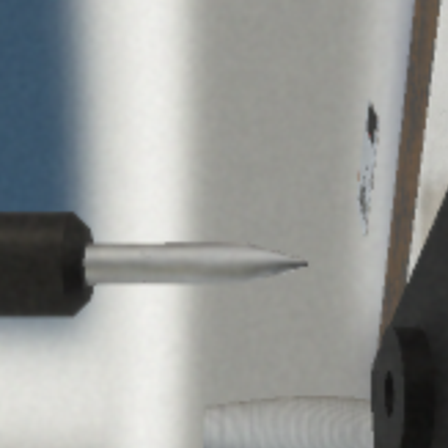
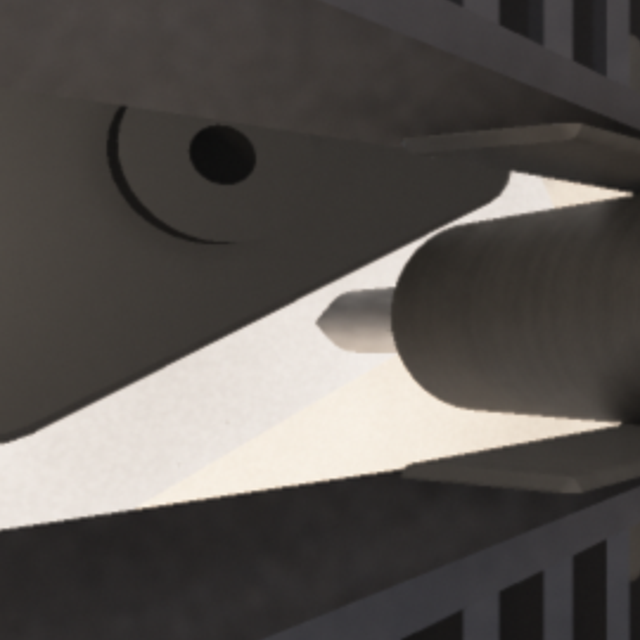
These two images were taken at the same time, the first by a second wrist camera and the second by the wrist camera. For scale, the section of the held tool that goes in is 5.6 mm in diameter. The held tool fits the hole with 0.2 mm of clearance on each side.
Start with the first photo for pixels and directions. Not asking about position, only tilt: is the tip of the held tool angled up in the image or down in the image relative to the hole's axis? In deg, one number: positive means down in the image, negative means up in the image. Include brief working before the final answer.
Tip at (307, 262)
30 mm back along its center line: (82, 264)
If it were straight, that would be at (83, 258)
The difference has a component of 5.7 px down in the image
At about 7.46 px/mm, that's 5.7 / 7.46 = 0.8 mm
Its tail end leans asin(0.8 / 30) = 2° that way, so its tip points up in the image
Final answer: -2
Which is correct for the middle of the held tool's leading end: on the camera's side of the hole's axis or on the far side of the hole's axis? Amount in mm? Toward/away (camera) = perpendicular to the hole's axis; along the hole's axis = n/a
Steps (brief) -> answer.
The first photo: tip at (307, 262), hole at (389, 394)
The second photo: tip at (320, 322), hole at (223, 155)
Let g be the gap along the axis, d the offset away from the first photo's camera, and s the offset downward in the first photo
s ≈ -16.8 mm
In the first photo it looks 10.5 mm out along the axis: 0.98 g + 0.19 d + 0.02 s = 10.5
In the second photo it looks 1.3 mm out along the axis: 0.33 g + 0.88 d + 0.34 s = 1.3
Solving: g = 10.3 mm, d = 4.1 mm
Final answer: 4.1 mm to the far side
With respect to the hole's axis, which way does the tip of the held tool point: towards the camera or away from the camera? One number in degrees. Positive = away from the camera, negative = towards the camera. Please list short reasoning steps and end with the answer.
If it were straight, the held tool would be seen about 85° from end-on
It's seen about 83° from end-on
Its tail end leans 85 - 83 = 2° towards the camera, so its tip points away from the camera
Final answer: +2
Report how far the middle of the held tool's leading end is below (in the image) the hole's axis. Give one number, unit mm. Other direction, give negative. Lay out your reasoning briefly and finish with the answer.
Tip at (307, 262), hole at (389, 394)
Gap along the axis ≈ 10.2 mm
Pushed straight in, it lands at (384, 264)
Its miss has a component of 129.8 px up in the image
Scale that way ≈ 7.7 px/mm
Offset = 129.8 / 7.7 = 16.9 mm
Final answer: -16.9
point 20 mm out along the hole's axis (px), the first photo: (231, 391)
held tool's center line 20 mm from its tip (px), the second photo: (416, 319)
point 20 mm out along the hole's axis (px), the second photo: (307, 130)
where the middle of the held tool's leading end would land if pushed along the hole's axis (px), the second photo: (277, 322)
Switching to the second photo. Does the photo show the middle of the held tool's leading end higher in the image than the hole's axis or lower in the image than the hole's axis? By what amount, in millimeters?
17.2 mm lower
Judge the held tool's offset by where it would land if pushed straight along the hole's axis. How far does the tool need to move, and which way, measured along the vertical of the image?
17.2 mm toward the top
